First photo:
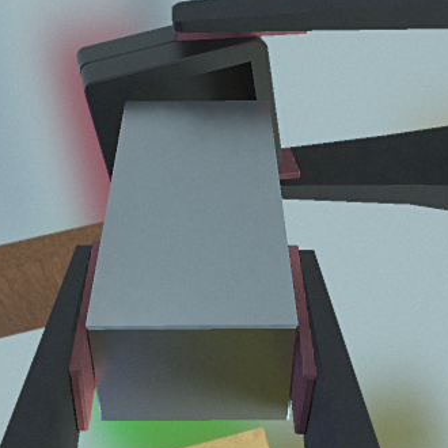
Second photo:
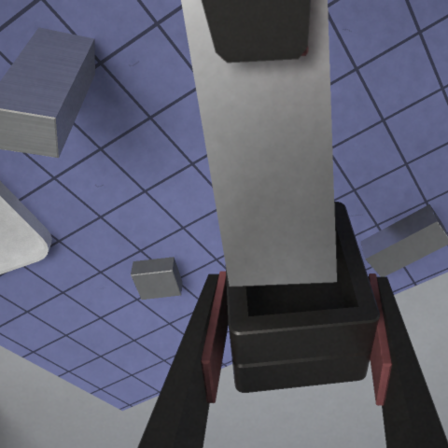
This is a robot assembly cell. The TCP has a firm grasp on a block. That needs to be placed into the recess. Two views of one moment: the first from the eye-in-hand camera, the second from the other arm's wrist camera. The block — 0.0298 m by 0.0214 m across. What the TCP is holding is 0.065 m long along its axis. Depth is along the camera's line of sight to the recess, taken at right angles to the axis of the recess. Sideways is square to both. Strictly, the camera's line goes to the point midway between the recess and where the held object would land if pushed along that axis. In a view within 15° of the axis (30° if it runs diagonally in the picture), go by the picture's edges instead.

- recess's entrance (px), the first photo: (189, 128)
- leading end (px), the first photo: (198, 144)
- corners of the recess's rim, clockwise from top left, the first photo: (106, 98), (251, 61), (265, 155), (132, 191)
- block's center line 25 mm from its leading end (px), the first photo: (196, 213)
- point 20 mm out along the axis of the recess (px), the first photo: (209, 169)
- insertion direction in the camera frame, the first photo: [-0.22, -0.54, 0.82]
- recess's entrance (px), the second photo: (294, 258)
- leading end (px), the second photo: (286, 246)
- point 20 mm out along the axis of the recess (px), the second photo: (297, 188)
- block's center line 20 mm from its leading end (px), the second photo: (278, 162)
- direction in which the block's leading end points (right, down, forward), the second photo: [0.06, 0.85, 0.52]
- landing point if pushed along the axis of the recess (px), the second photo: (286, 260)
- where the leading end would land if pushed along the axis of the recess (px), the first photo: (193, 135)

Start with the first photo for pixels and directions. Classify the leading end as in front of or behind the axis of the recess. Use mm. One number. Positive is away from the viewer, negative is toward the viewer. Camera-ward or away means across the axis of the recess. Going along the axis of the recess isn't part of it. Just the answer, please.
+2.1

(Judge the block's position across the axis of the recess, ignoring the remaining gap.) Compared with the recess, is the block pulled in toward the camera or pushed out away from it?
Pushed out

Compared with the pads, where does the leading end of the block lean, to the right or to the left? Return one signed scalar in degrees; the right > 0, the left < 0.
0.0

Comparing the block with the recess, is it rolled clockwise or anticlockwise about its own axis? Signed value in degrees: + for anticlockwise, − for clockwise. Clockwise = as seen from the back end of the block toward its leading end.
-9.0

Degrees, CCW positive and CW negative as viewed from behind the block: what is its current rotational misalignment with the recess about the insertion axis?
-9.0°

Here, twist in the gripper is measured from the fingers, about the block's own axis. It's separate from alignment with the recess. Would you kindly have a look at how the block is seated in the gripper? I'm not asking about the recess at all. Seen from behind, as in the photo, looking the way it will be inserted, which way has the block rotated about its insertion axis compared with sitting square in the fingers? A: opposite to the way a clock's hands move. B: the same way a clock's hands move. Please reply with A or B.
A

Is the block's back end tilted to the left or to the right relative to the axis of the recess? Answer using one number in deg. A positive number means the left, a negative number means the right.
+13.9

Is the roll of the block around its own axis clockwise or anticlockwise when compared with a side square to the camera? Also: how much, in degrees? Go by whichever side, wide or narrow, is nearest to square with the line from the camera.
2.0 deg anticlockwise

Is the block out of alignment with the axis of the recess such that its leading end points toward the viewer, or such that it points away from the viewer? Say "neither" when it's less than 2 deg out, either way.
neither
